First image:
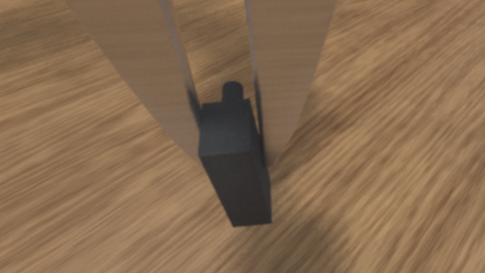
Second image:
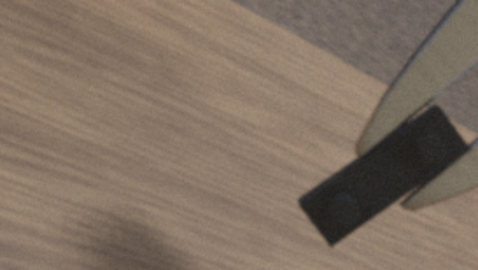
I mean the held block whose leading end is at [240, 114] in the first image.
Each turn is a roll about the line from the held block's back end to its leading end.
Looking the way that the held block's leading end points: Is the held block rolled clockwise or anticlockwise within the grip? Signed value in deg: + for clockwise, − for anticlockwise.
-5

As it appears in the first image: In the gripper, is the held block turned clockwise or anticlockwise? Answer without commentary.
Anticlockwise
